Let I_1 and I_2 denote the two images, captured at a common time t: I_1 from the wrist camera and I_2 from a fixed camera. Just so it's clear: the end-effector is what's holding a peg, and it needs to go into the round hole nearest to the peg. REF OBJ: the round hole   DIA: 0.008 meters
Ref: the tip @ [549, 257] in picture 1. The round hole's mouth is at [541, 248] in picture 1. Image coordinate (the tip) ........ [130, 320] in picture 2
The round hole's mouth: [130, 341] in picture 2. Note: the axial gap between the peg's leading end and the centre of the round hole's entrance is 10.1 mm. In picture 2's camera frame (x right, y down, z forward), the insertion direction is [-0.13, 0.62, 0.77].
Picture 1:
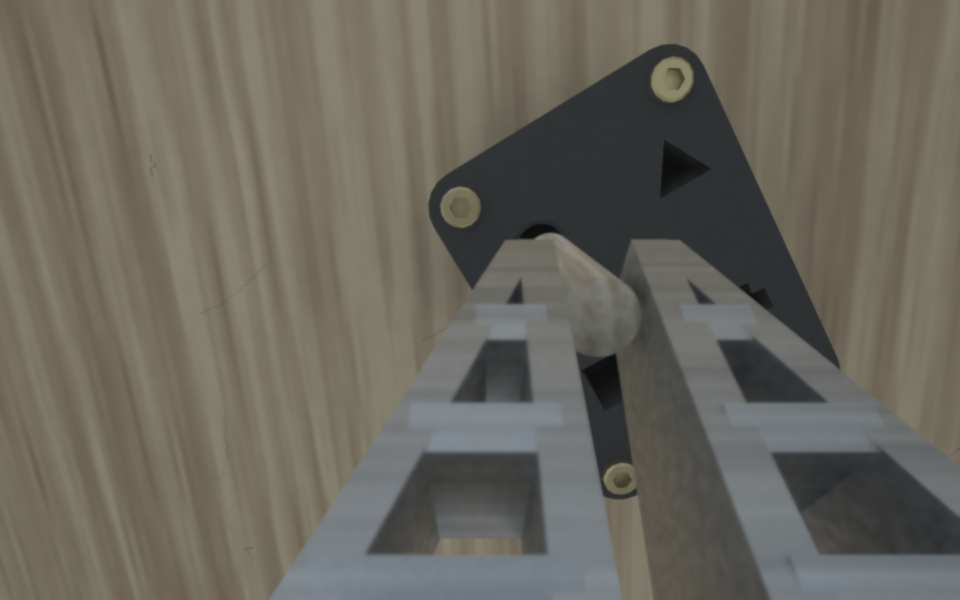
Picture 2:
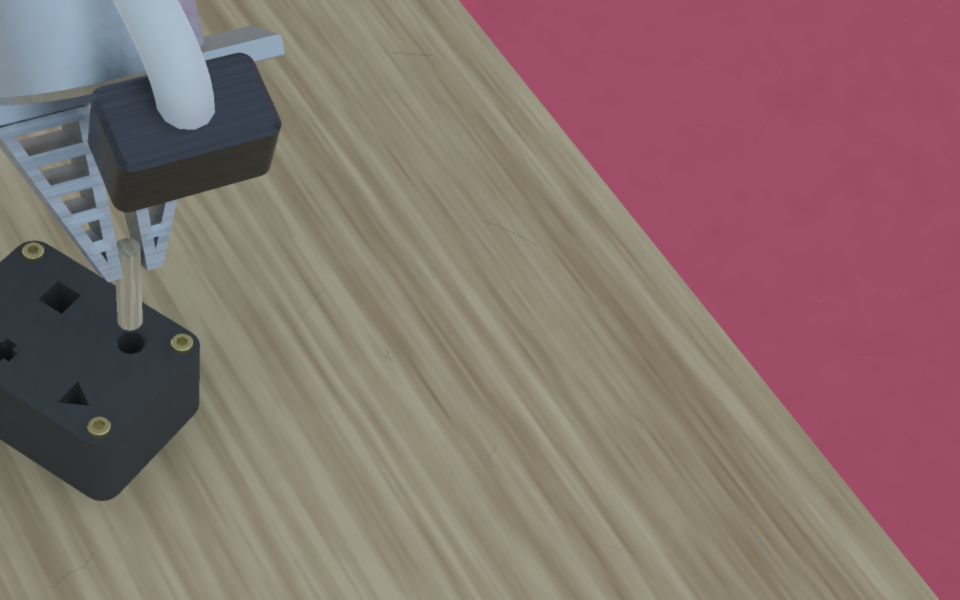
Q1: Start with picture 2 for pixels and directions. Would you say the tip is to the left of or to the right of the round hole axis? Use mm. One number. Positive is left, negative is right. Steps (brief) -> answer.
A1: Tip at [130, 320], round hole at [130, 341]
Gap along the axis ≈ 10.1 mm
Pushed straight in, it lands at [130, 341]
Its miss has a component of 0.1 px right
Scale that way ≈ 3.51 px/mm
Offset = 0.1 / 3.51 = 0.0 mm
So: 0.0
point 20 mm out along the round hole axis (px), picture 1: [559, 270]
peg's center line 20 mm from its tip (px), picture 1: [574, 286]
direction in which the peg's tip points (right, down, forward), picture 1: [0.00, -0.24, 0.97]
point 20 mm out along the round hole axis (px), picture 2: [129, 298]
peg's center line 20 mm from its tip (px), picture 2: [128, 276]
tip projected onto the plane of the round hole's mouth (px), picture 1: [541, 247]

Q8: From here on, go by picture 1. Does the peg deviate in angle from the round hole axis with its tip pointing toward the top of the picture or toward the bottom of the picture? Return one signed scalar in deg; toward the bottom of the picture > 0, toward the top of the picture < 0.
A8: 0
